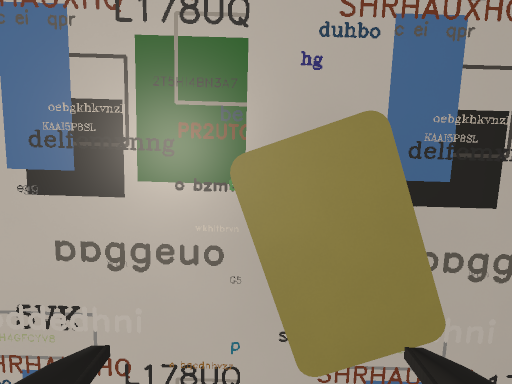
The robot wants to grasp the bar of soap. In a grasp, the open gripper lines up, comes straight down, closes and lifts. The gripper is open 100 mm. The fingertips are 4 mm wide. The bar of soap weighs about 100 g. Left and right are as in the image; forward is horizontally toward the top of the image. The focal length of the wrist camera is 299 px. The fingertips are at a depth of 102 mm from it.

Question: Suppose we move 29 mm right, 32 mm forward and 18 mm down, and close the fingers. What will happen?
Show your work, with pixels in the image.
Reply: Open fingertips: [201, 245] and [461, 246]
Their height above the table: 16 mm
Way in: clear.
The fingers overlap it by 10 mm from their tips.
Width at the pads: 60 mm
Once gripped, the pads press on it about 20° from head-on.
Weight: about 100 g
Center of mass: [332, 241], 1 mm horizontally from the middle of where it's gripped
The pads can hold that.
Answer: It's held firmly, and lifts cleanly.
